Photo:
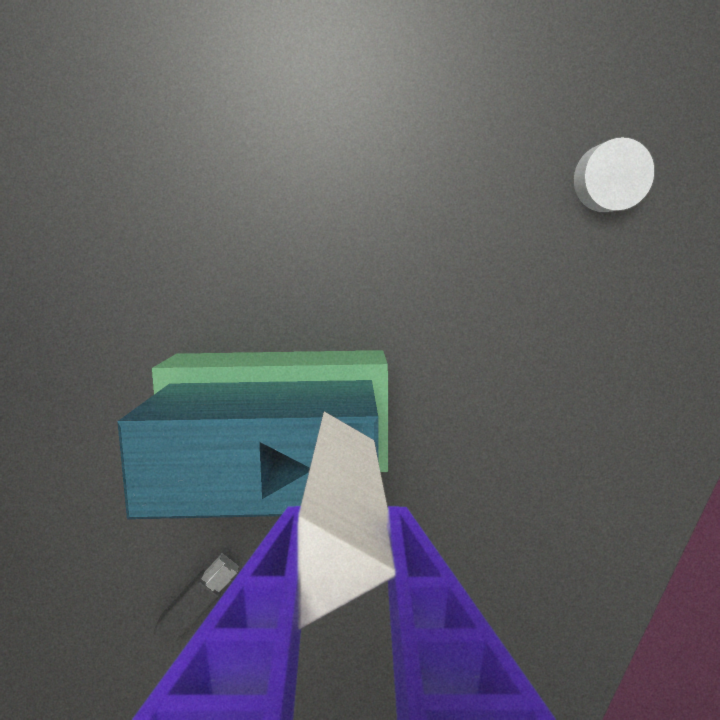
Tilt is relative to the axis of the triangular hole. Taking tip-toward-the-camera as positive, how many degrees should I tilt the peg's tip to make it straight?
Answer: 5.8 degrees
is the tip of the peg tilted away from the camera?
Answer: yes
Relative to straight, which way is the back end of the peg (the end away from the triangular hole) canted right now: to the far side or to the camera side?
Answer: Camera side
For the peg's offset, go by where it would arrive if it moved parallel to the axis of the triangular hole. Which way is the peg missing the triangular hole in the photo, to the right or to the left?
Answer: It's missing it to the right.
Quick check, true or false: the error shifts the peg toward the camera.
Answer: True
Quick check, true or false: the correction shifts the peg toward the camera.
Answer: False
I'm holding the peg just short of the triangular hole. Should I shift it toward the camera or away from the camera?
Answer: I should shift it away from the camera.
